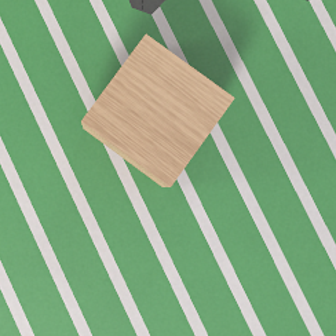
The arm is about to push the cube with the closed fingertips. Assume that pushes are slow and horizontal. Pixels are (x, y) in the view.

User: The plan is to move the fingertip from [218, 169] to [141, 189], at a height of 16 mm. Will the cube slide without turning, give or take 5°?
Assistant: No.
